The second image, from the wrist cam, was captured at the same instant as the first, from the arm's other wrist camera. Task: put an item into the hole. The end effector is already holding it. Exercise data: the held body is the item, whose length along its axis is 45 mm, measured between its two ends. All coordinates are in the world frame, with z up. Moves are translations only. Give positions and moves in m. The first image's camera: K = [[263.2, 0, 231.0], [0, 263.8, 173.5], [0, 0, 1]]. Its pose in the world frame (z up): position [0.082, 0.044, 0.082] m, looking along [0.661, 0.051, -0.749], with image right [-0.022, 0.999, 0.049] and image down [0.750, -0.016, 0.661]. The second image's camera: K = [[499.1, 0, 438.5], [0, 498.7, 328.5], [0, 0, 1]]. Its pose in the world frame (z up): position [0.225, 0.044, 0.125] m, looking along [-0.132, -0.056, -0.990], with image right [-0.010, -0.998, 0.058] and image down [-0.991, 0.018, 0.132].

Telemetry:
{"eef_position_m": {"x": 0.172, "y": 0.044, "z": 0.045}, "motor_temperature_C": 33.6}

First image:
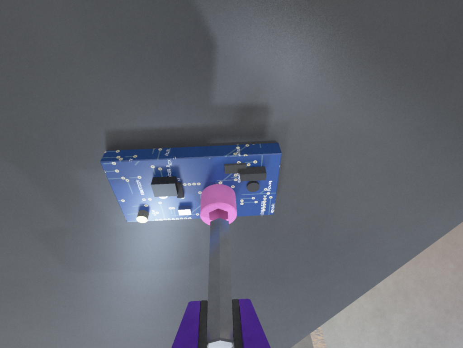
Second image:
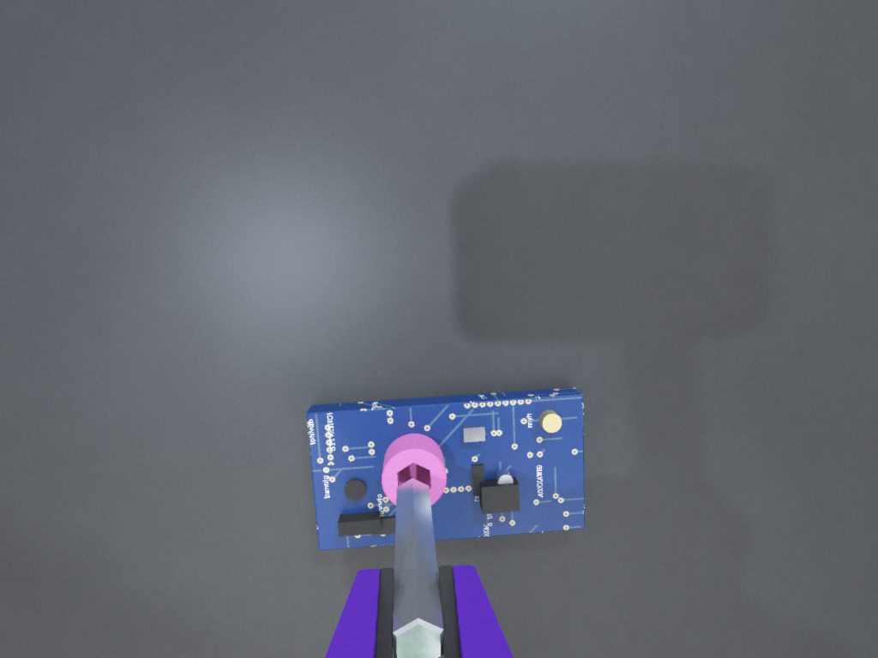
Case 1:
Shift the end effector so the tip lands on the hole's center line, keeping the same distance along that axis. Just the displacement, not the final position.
{"x": 0.001, "y": 0.000, "z": 0.000}

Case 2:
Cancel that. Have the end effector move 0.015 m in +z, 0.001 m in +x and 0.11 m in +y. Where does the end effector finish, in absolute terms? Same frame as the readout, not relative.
{"x": 0.173, "y": 0.154, "z": 0.060}
